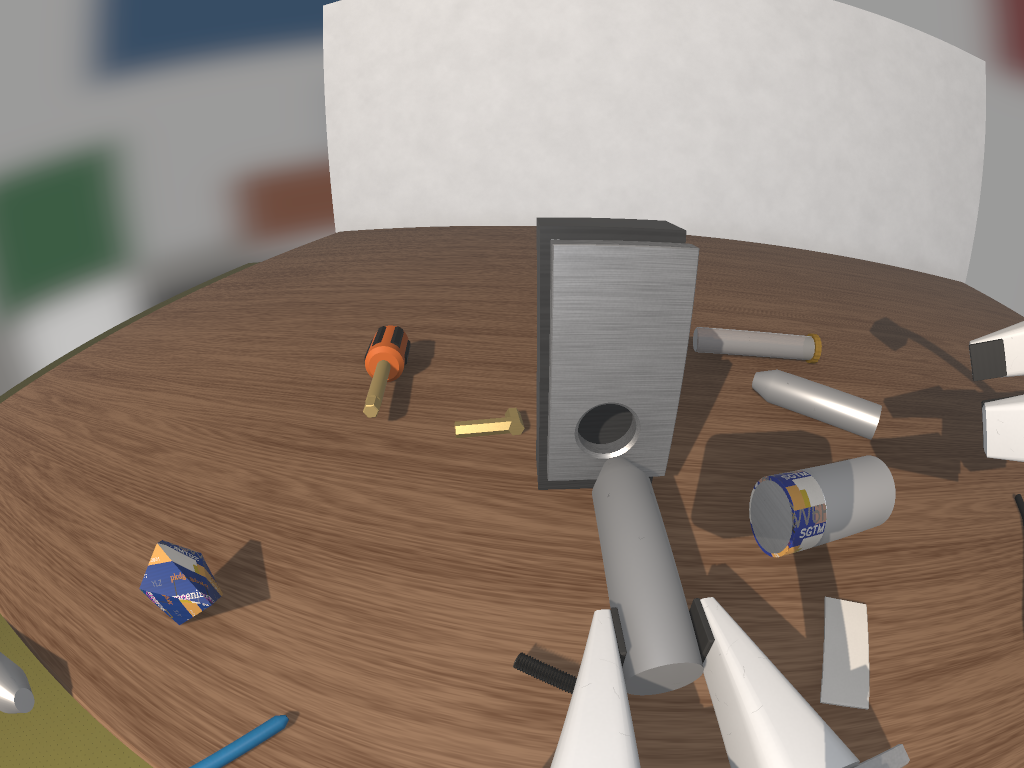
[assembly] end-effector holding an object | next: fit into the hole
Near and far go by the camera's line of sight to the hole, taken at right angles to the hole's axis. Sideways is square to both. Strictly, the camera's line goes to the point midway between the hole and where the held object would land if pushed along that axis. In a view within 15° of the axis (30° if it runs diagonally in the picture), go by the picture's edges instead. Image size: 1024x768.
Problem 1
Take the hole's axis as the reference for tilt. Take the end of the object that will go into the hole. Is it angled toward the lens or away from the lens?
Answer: Toward the lens
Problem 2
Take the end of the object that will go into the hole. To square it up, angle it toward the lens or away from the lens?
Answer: Away from the lens
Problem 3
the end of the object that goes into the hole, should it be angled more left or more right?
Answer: left
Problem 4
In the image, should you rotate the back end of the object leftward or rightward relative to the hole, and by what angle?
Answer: Rightward, 1.5°
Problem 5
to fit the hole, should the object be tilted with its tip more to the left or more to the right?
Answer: left
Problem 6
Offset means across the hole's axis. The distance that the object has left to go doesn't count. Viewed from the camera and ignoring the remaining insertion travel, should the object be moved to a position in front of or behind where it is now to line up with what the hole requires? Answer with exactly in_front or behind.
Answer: in_front
